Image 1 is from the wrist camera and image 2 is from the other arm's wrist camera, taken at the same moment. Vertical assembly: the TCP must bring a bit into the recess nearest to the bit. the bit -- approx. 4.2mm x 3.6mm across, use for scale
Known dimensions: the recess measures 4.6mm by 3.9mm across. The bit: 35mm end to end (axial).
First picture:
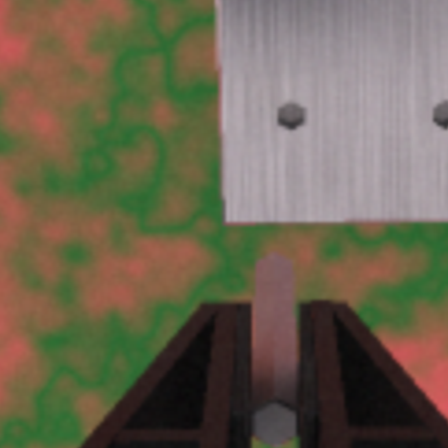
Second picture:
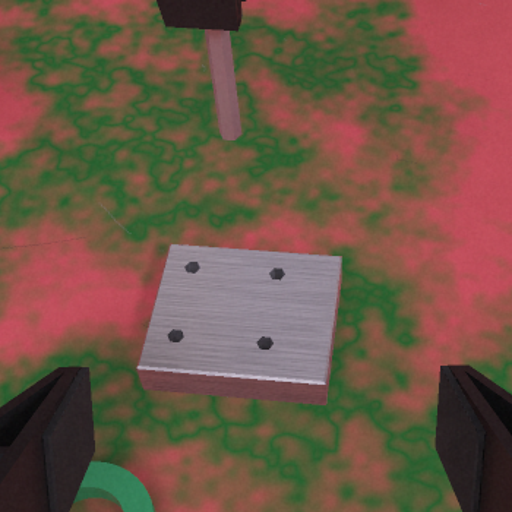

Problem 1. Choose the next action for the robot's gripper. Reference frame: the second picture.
Move the bit 2 mm right and 2 mm away from the camera. Then guide it straight in.
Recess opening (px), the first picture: (291, 115)
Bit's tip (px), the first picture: (274, 271)
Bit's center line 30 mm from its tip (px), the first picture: (274, 395)
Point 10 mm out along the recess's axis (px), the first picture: (292, 131)
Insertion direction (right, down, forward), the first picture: [-0.05, -0.33, 0.94]
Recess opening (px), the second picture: (265, 343)
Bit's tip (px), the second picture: (230, 134)
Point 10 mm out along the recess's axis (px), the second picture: (262, 320)
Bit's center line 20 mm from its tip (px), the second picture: (218, 43)
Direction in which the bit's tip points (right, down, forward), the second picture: [0.02, 0.55, 0.83]
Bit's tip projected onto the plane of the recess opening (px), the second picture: (260, 351)
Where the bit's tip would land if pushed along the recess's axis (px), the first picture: (273, 109)

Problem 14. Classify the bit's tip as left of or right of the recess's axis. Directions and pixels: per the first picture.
Left

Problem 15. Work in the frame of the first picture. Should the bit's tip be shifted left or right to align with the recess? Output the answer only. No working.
Right
